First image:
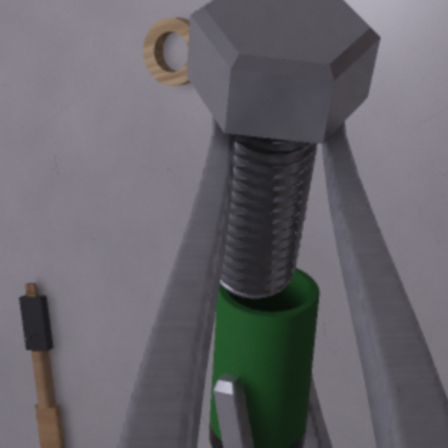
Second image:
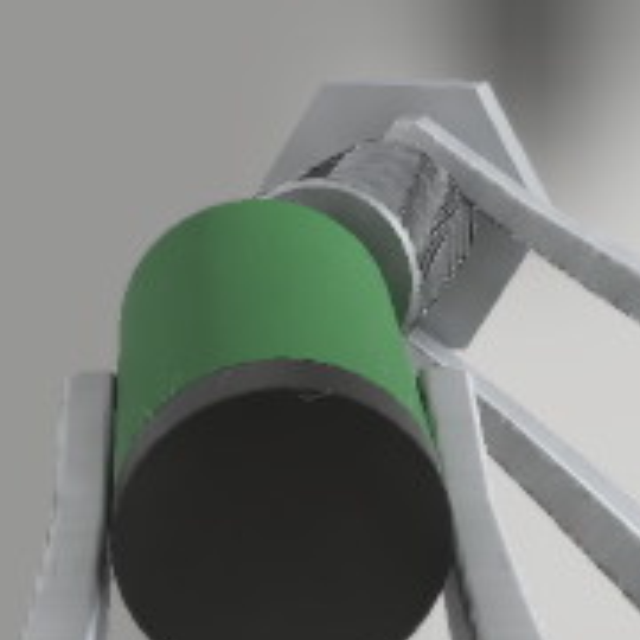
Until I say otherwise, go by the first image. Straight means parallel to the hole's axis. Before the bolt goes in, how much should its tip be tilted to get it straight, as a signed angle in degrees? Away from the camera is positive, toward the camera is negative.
-18°
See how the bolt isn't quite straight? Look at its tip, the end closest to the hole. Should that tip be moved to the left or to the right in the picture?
Right
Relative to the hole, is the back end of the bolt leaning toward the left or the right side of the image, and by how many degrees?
Toward the right side, 3 degrees
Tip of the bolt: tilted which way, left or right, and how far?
3° to the left
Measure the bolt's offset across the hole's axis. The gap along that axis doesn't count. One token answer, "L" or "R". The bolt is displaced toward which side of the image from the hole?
L
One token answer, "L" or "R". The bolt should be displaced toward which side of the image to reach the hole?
R
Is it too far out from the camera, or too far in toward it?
Too far in toward the camera, 4.7 mm.
